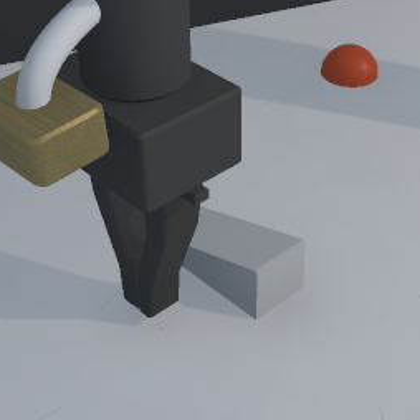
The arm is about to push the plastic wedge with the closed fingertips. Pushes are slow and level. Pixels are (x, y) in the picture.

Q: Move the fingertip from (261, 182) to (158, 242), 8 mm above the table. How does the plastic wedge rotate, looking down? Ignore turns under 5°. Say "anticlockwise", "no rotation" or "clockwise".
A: anticlockwise
